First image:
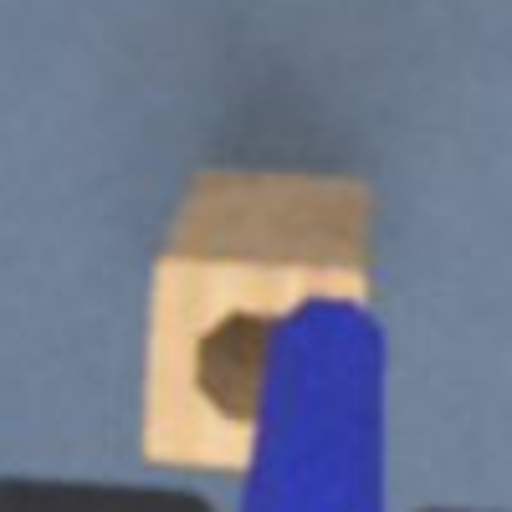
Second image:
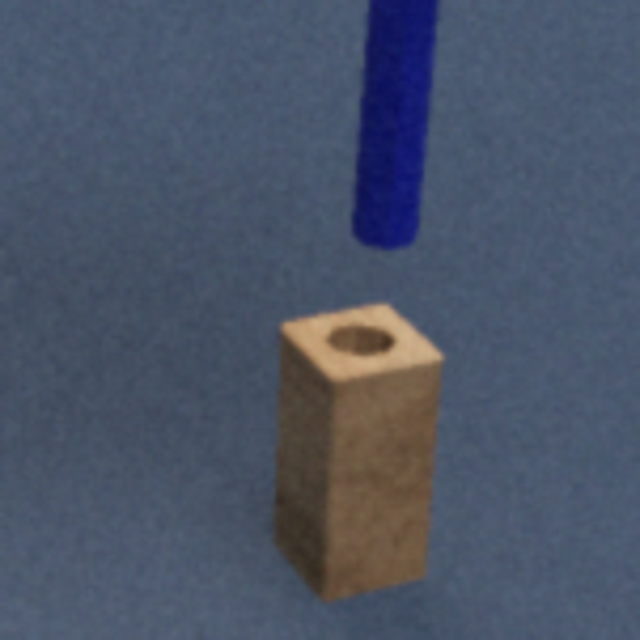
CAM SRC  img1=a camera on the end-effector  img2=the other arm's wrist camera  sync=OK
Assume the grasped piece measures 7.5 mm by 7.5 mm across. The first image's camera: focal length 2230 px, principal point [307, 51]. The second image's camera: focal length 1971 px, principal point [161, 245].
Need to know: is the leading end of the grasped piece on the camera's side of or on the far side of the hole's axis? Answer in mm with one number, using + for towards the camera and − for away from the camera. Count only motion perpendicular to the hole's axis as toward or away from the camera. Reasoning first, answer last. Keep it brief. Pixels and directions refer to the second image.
The second image: tip at [384, 235], hole at [360, 339]
The first image: tip at [326, 350], hole at [253, 368]
Let g be the gap along the axis, d the offset away from the second image's camera, and s the offset to the right in the second image
s ≈ 2.1 mm
In the second image it looks 12.7 mm out along the axis: 0.88 g + 0.47 d = 12.7
In the first image it looks -2.1 mm out along the axis: 0.29 g - 0.89 d + 0.36 s = -2.1
Solving: g = 10.8 mm, d = 6.7 mm
Answer: -6.7

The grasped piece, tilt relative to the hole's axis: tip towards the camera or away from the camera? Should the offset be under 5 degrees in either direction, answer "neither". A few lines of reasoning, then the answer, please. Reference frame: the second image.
Tip at [384, 235]
20 mm back along its center line: [397, 82]
If it were straight, that would be at [394, 80]
The difference has a component of 1.8 px towards the camera
At about 3.01 px/mm, that's 1.8 / 3.01 = 0.6 mm
Its back end leans asin(0.6 / 20) = 2° that way, so its tip points away from the camera
Answer: neither

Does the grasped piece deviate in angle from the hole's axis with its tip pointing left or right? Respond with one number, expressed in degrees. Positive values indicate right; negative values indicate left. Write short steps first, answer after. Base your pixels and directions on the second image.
Tip at [384, 235]
20 mm back along its center line: [397, 82]
If it were straight, that would be at [394, 80]
The difference has a component of 3.3 px right
At about 8.63 px/mm, that's 3.3 / 8.63 = 0.4 mm
Its back end leans asin(0.4 / 20) = 1° that way, so its tip points left
Answer: -1

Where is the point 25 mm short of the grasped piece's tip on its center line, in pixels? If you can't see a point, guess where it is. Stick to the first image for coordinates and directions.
[314, 496]

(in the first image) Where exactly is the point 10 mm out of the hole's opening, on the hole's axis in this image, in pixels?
[244, 412]

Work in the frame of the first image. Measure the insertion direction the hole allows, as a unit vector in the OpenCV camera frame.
[0.04, -0.15, 0.99]

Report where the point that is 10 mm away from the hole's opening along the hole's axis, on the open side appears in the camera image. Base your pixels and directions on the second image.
[365, 264]

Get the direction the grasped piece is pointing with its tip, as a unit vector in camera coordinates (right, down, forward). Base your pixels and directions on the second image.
[-0.02, 0.89, 0.46]

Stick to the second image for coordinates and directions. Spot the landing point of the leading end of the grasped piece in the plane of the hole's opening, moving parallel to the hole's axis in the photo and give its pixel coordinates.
[379, 314]

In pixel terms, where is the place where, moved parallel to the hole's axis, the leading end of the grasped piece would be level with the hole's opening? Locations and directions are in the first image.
[330, 307]
